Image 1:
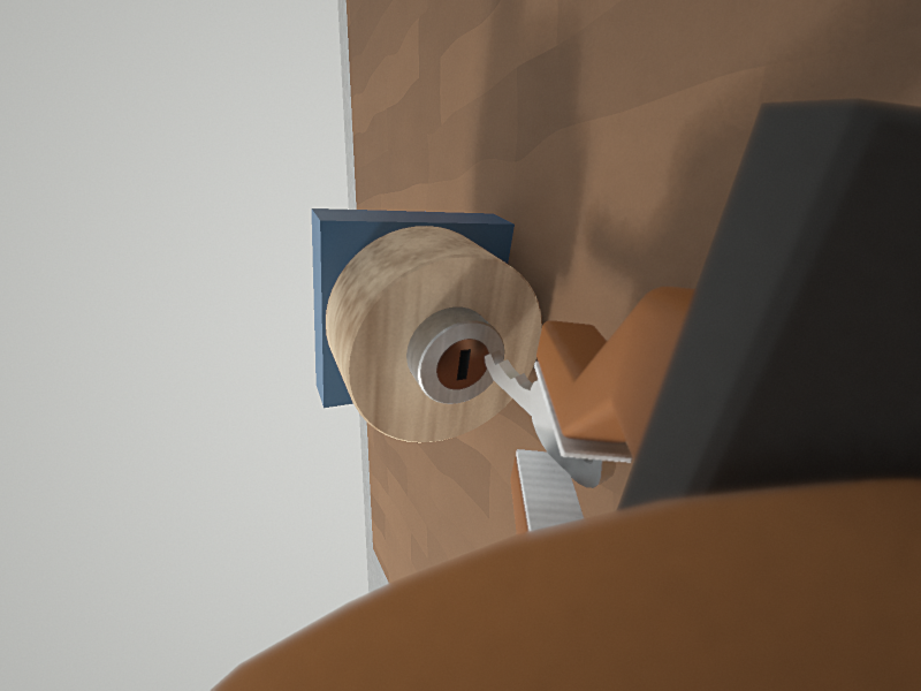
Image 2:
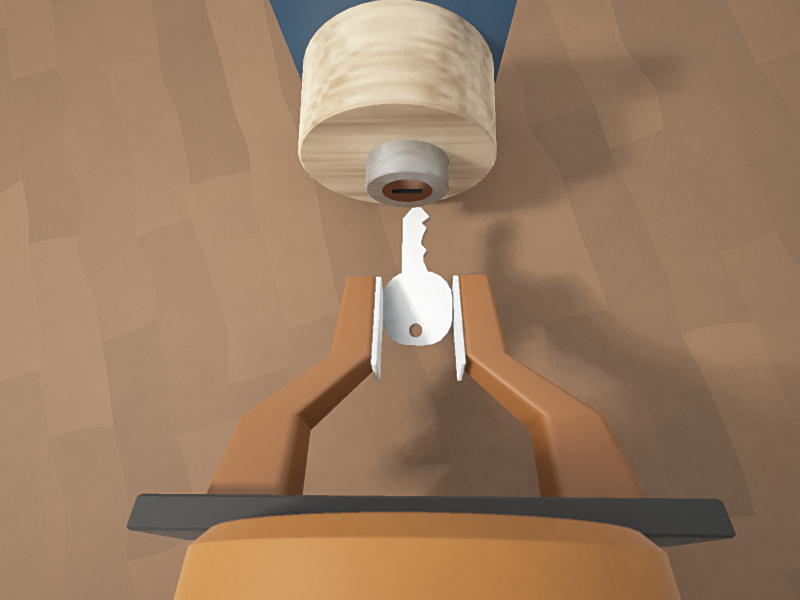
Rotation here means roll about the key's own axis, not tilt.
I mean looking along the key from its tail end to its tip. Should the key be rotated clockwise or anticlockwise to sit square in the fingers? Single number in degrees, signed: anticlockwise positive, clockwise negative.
-16
